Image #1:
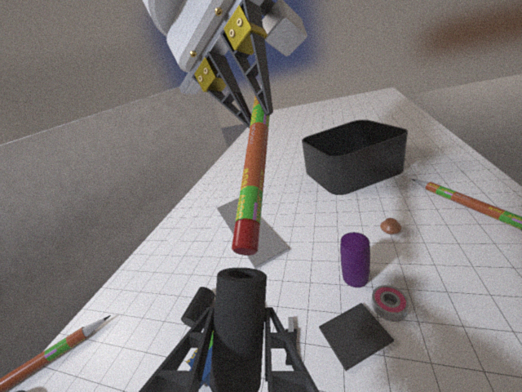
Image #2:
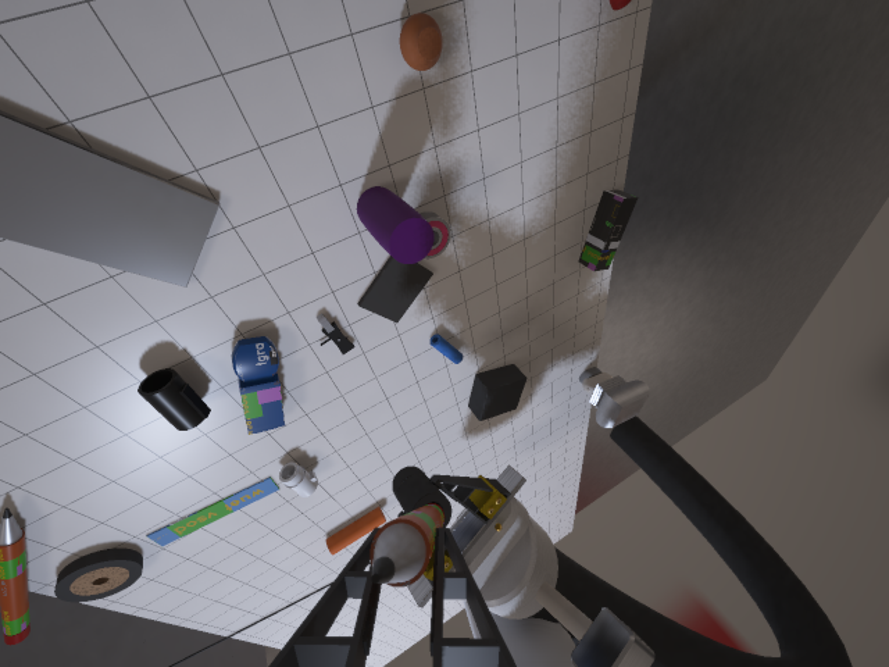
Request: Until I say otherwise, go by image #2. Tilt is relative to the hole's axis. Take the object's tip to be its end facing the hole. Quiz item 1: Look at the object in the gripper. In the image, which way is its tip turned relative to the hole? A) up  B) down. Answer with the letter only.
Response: B

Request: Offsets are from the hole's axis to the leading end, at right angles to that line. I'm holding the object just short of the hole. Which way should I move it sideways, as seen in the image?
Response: Right.

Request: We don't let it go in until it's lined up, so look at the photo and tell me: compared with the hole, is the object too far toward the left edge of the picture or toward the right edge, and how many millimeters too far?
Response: Toward the left edge, 3 mm

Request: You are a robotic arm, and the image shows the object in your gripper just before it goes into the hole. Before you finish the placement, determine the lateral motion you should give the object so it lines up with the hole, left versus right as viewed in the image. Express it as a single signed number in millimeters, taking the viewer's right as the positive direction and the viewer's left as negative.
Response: +3 mm

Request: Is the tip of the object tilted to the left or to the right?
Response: The tip is tilted to the right.

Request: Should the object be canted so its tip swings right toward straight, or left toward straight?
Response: Left

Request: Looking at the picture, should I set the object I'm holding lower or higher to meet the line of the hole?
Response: lower
